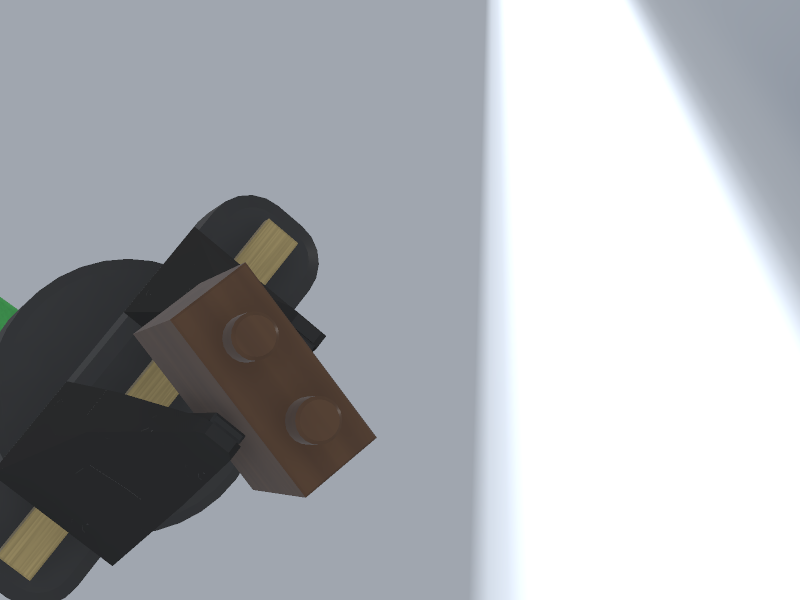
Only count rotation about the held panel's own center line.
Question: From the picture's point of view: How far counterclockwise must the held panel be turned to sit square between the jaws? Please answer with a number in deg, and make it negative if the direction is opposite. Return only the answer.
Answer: +14
